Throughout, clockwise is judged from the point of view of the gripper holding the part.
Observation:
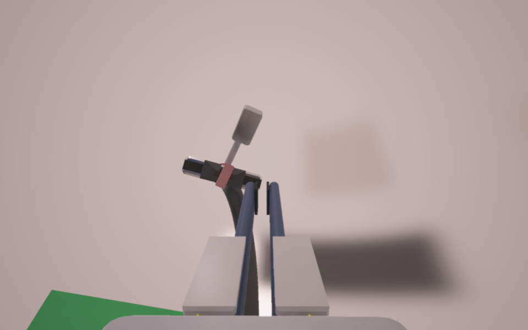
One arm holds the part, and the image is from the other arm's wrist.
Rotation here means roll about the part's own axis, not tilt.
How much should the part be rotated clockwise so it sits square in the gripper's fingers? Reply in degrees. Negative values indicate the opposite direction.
10

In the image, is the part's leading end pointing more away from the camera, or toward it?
toward

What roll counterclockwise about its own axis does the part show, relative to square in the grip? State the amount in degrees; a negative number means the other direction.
10
